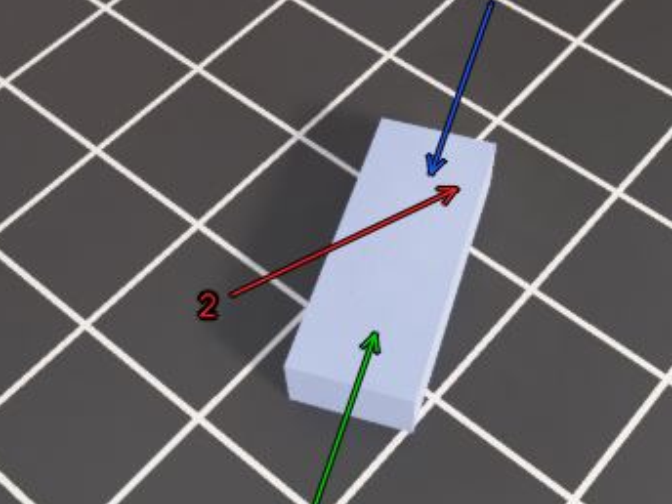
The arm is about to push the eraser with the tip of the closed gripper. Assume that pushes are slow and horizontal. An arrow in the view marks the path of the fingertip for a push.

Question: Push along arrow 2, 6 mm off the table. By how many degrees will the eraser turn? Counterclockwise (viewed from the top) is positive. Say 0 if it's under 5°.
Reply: -30
